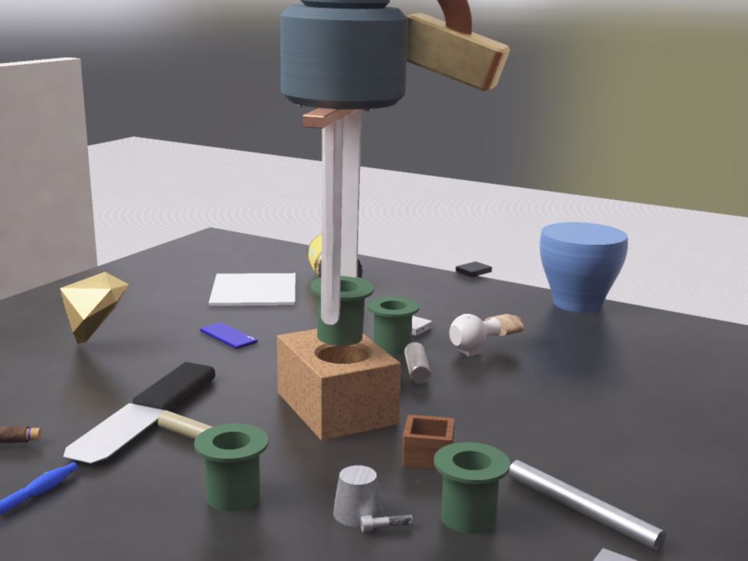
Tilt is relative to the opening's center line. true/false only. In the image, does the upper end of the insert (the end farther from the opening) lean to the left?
false
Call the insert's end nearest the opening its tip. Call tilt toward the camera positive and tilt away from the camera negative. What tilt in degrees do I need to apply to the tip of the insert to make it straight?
+2°
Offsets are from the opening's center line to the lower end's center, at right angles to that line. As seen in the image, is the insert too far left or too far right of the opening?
Too far left
